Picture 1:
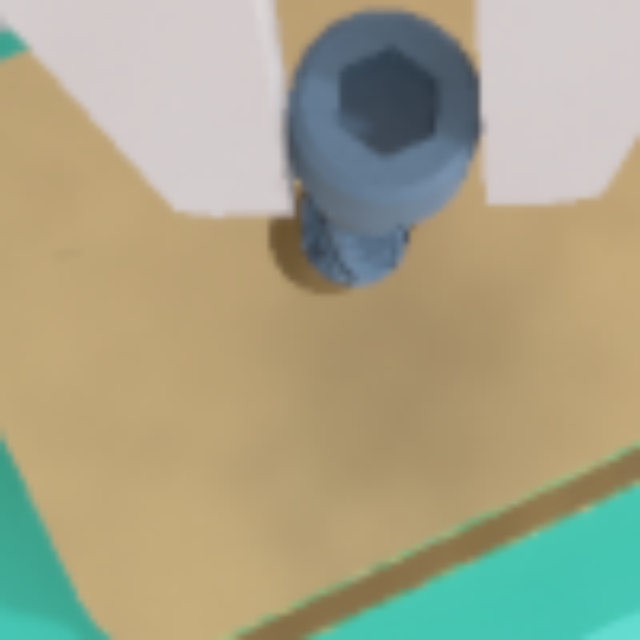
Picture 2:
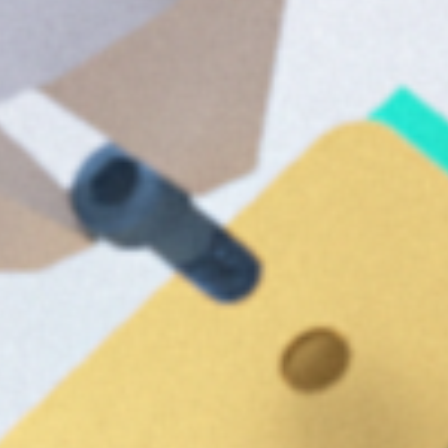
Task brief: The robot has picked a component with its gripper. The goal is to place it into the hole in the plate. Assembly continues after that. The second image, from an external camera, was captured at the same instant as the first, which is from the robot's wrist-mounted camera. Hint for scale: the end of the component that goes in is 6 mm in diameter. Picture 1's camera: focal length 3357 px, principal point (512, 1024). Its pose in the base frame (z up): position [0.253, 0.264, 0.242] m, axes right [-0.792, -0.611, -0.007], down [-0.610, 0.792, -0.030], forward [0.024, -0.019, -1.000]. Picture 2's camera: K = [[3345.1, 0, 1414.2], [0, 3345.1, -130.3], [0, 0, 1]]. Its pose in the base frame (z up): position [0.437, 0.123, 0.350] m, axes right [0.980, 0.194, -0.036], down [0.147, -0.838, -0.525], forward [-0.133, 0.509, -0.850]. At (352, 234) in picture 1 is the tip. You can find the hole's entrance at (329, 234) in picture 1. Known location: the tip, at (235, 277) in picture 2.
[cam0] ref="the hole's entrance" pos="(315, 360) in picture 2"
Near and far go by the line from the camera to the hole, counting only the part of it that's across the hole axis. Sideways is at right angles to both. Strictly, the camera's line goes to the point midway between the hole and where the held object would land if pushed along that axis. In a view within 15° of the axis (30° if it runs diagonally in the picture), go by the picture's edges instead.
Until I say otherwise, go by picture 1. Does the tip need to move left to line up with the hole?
Yes
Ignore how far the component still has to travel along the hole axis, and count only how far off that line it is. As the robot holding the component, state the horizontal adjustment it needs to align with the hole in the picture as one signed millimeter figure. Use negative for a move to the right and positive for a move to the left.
+2.2 mm
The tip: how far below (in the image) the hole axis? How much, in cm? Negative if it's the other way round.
0.38
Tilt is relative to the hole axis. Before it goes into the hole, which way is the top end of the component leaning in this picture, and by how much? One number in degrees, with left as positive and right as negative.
-7.1°
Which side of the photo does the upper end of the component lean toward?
The right.
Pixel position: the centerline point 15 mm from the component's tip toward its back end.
(374, 154)
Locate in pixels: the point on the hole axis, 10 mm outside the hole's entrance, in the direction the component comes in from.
(317, 186)
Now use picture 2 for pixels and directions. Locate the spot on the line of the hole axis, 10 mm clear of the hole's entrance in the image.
(282, 318)
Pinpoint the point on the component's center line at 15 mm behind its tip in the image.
(160, 217)
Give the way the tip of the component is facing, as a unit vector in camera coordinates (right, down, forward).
[0.15, 0.47, 0.87]
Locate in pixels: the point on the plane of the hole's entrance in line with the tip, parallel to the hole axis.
(283, 338)
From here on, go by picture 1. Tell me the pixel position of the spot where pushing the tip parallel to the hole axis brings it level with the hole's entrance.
(366, 299)
